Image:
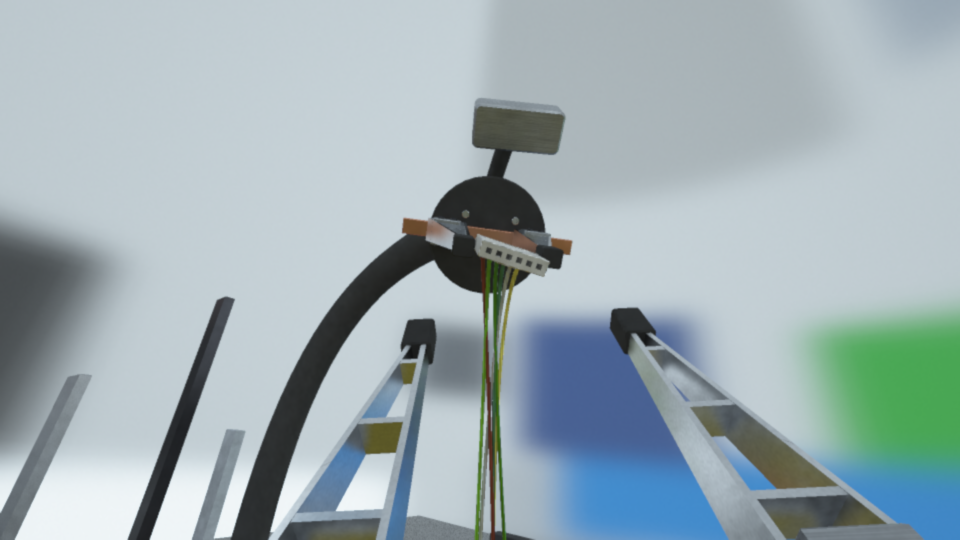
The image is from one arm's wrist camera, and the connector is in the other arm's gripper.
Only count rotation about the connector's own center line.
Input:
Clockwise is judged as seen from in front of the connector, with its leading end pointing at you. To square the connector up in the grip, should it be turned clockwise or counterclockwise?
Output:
counterclockwise

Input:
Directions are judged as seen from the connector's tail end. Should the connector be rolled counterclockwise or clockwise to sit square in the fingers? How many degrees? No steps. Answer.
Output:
clockwise, 11°
